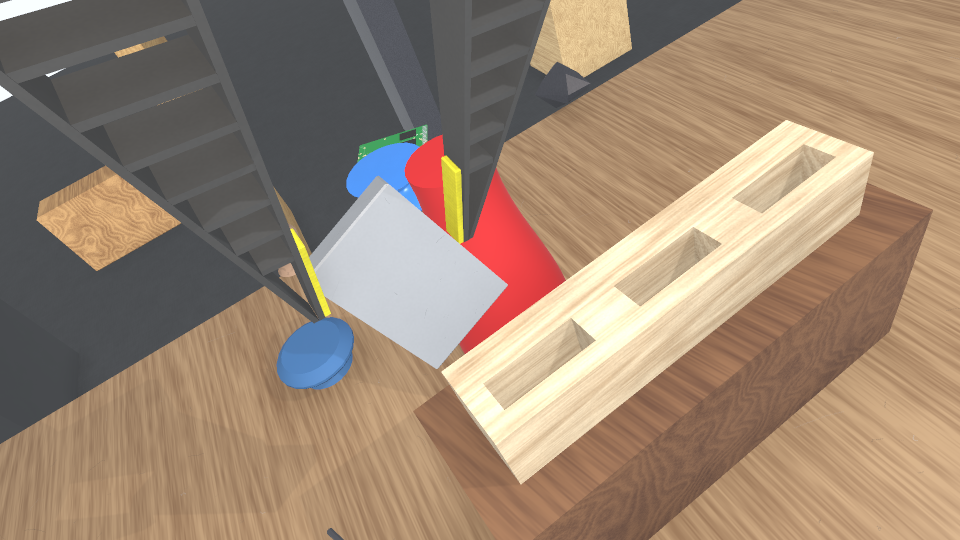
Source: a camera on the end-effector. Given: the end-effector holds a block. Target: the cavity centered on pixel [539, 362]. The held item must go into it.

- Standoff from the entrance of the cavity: 14.7 mm
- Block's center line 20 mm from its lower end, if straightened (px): [445, 279]
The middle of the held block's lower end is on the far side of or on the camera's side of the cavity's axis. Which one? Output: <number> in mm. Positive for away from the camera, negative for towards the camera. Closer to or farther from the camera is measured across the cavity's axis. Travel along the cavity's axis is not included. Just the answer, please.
15.1
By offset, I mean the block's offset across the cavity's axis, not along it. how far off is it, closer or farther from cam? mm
farther, 15.1 mm
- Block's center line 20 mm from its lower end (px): [421, 286]
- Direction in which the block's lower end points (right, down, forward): [0.65, 0.54, 0.54]
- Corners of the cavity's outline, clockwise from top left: [483, 383], [571, 317], [595, 340], [504, 410]
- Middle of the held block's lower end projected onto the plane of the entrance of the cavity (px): [481, 347]
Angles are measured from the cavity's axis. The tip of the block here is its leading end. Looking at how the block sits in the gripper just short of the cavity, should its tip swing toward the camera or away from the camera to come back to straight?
Its tip should swing 10.0° away from the camera.
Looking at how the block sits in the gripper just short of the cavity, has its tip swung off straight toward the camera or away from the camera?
Its tip has swung 10.0° toward the camera.
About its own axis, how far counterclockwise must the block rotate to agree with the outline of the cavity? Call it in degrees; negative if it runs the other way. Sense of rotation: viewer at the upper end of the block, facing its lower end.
-0.6
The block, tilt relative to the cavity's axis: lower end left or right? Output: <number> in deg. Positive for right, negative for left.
21.5
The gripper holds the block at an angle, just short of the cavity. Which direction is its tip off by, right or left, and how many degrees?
Right, 21.5 degrees
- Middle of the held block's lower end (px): [467, 320]
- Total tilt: 23.6°
